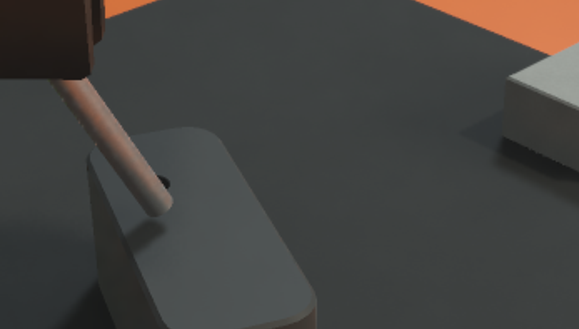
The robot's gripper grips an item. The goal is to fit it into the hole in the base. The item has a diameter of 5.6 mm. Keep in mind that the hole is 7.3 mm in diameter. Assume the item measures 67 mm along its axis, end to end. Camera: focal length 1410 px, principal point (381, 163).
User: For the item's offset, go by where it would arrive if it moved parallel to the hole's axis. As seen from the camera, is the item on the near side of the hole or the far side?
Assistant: near
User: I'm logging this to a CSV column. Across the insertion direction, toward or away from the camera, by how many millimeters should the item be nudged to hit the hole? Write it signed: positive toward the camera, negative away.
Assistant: -13
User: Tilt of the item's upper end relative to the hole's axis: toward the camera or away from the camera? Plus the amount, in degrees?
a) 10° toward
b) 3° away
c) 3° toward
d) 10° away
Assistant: a
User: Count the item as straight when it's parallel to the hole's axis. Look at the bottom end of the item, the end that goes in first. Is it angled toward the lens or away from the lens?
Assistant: away
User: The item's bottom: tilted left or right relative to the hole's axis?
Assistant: right
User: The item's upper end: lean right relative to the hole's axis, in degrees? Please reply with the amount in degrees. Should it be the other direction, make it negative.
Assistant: -24
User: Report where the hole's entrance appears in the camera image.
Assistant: (150, 184)
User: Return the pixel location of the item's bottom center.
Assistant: (159, 205)
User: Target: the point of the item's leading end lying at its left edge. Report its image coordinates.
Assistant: (145, 211)
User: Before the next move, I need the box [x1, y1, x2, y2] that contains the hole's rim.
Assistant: [131, 175, 169, 194]
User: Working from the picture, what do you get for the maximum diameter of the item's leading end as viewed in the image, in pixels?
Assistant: 30 px
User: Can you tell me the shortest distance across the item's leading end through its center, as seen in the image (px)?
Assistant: 18 px
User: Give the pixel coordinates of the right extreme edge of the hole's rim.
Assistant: (169, 183)
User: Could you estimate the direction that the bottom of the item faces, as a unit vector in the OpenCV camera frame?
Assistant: [0.36, 0.66, 0.66]
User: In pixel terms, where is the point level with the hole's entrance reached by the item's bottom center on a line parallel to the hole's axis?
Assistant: (160, 219)
